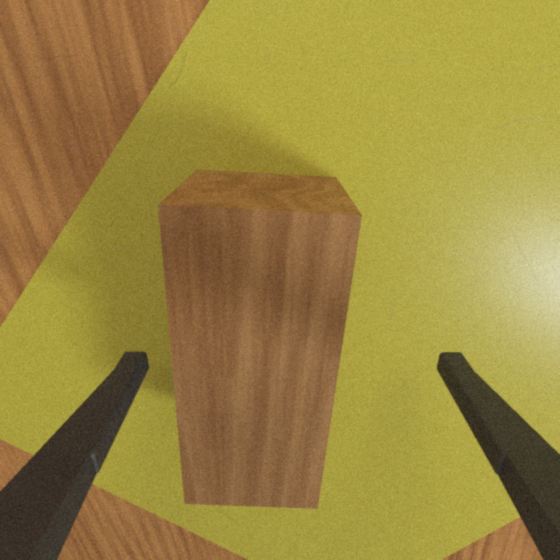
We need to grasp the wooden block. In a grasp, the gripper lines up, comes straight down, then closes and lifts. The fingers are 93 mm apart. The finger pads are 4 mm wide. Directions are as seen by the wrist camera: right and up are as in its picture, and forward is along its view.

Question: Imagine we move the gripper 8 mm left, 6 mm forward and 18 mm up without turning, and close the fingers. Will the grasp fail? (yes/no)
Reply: no

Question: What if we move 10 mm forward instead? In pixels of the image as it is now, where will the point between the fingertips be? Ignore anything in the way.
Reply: [291, 354]
